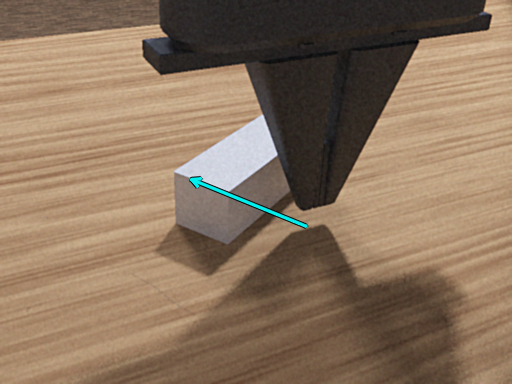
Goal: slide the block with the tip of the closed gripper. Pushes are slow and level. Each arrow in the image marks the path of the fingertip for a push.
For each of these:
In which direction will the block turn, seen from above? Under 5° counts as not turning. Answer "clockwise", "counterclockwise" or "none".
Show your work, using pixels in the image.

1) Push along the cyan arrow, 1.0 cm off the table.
Center of mass: (247, 172)
Path: (305, 226) to (191, 179)
Looking along the push, its line passes 1.6 cm left of the center of mass.
Pushing on the left turns it clockwise.
Answer: clockwise
